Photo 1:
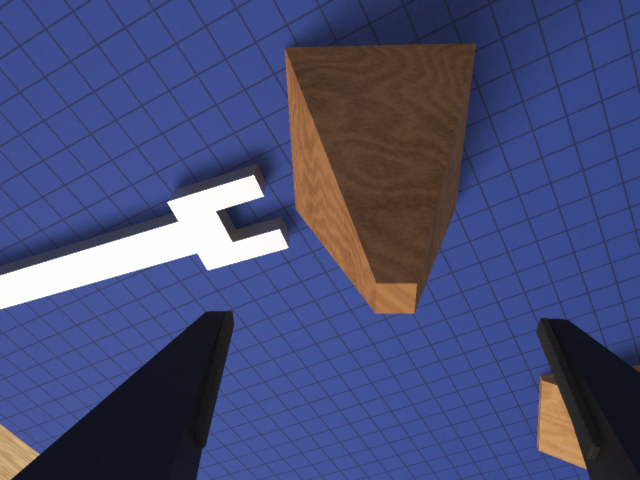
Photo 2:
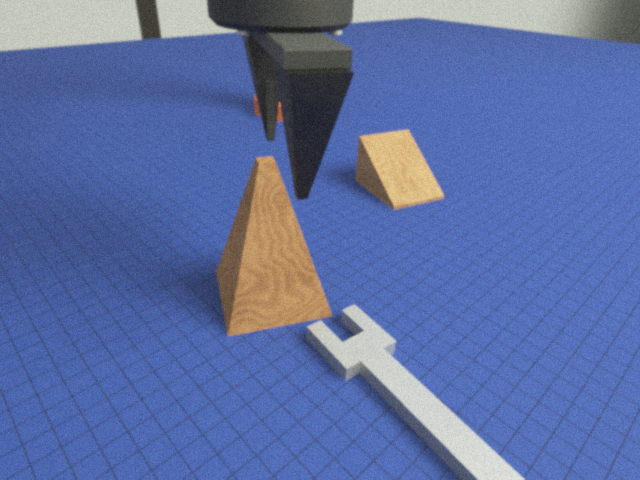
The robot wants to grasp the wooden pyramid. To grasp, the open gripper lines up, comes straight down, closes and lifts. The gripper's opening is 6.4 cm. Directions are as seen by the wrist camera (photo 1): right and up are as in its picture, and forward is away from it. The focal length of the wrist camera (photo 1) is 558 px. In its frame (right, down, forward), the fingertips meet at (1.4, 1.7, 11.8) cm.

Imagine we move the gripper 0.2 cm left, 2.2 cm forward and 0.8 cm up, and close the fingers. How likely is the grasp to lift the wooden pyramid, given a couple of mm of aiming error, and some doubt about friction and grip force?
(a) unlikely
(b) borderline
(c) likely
b

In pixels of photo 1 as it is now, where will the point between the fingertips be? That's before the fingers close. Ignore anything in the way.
(365, 275)
